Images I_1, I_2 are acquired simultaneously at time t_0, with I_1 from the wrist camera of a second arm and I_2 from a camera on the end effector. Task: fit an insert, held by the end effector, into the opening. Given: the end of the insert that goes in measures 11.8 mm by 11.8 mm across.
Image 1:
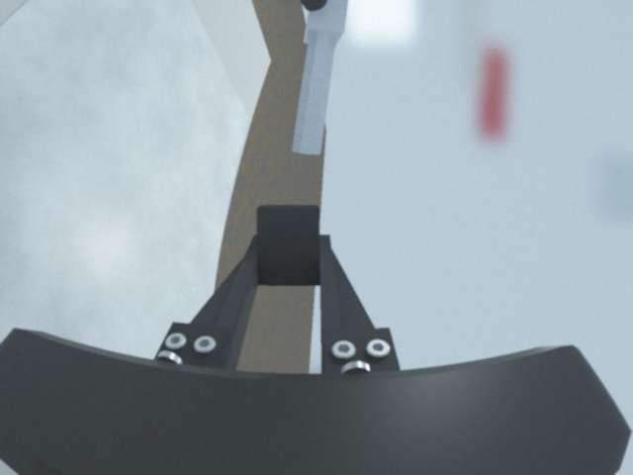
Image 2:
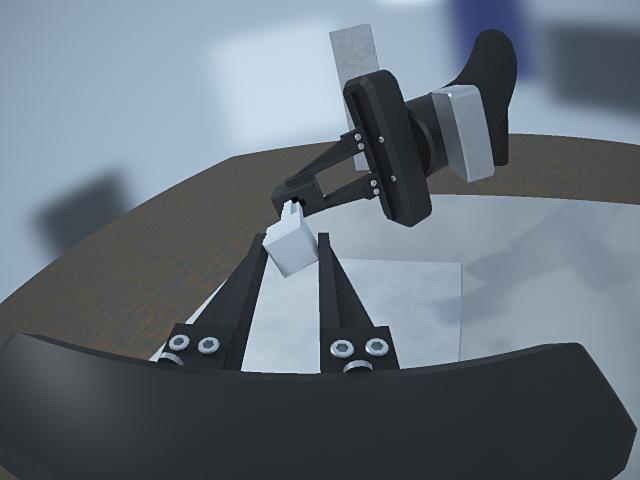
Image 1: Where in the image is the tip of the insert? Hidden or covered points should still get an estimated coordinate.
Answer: (306, 152)

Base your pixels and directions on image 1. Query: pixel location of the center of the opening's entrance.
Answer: (292, 206)

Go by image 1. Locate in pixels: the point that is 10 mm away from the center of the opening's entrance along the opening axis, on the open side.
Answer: (292, 183)

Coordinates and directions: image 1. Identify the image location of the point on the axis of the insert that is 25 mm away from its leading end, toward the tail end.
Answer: (313, 96)

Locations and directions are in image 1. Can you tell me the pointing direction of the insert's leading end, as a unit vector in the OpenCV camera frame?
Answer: [-0.13, 0.97, 0.19]

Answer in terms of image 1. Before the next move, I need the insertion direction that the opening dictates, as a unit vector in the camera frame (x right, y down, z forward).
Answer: [0.00, 1.00, 0.06]

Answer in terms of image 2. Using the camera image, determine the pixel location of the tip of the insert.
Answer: (292, 209)

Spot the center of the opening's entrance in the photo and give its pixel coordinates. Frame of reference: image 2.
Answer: (297, 204)

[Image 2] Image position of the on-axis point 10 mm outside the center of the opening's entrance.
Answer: (296, 209)

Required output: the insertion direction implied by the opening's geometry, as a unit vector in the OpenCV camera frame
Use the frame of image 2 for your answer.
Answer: [-0.01, -0.47, 0.88]

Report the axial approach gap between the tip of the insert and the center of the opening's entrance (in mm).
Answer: 23.1

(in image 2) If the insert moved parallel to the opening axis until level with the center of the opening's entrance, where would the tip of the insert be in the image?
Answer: (294, 197)

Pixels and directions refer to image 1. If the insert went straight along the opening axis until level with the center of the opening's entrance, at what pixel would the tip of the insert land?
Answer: (305, 206)

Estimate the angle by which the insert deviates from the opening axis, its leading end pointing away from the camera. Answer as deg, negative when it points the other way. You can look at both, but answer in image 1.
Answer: 8

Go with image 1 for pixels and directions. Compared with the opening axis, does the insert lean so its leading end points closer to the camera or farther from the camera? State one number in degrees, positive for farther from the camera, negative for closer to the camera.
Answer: 8

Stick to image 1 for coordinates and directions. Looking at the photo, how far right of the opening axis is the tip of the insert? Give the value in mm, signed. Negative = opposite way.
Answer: 5.7

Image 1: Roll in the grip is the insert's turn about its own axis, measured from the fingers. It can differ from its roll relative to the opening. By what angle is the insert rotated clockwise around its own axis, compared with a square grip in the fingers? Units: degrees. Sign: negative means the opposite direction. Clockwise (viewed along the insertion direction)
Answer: -28

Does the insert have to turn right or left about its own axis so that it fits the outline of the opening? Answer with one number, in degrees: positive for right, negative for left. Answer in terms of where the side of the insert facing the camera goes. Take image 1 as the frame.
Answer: -7

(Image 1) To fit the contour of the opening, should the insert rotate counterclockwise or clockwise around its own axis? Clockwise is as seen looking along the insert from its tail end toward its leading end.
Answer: Clockwise

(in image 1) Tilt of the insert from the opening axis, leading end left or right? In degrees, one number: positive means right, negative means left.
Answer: -7

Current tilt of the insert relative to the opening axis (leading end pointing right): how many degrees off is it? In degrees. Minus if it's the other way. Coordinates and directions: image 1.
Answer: -7

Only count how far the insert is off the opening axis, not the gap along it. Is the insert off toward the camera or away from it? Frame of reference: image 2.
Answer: toward

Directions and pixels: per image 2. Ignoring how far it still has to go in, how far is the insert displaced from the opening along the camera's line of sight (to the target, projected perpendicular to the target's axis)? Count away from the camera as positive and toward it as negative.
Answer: -5.1 mm
